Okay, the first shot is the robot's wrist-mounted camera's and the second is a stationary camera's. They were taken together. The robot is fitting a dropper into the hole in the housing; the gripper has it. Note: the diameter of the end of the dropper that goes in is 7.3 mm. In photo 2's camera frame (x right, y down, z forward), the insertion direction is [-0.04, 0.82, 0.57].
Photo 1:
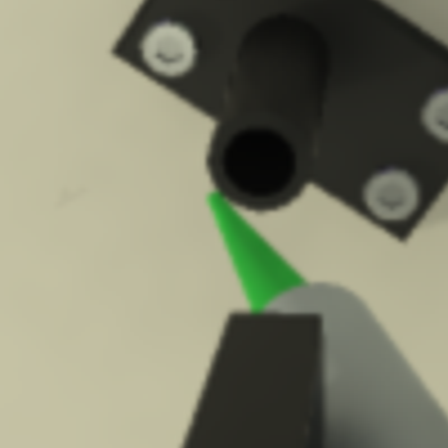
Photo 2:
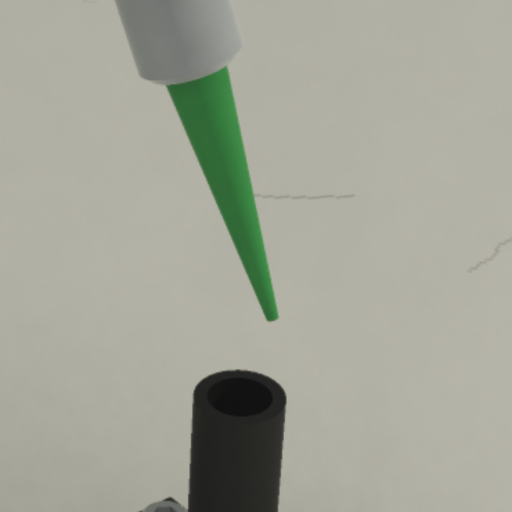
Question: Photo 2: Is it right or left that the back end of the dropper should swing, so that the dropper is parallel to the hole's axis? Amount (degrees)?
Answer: 19.4 deg right
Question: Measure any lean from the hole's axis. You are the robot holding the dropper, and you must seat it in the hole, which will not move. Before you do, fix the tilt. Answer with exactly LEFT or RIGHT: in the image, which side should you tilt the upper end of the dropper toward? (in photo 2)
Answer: RIGHT
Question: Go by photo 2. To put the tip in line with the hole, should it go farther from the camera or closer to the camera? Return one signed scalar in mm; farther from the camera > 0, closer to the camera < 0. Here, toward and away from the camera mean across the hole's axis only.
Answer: 1
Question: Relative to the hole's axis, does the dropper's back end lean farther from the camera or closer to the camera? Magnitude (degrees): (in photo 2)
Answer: 8.1 deg farther
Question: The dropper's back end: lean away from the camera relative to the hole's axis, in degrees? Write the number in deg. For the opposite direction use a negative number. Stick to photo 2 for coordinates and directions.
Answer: 8.1
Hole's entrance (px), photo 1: (259, 162)
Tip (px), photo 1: (214, 197)
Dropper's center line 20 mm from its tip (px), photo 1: (270, 282)
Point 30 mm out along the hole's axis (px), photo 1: (232, 273)
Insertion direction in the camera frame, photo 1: [0.02, -0.45, 0.89]
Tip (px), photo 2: (272, 318)
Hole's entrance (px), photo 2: (239, 396)
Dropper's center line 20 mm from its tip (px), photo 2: (223, 162)
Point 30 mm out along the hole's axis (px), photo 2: (253, 179)
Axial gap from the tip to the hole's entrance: 13 mm
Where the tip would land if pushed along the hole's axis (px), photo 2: (266, 405)
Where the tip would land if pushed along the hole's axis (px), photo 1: (226, 155)
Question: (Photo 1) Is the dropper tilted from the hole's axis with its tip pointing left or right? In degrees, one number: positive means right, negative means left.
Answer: -20.8
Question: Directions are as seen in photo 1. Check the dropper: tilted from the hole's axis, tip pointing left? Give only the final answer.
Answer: Yes
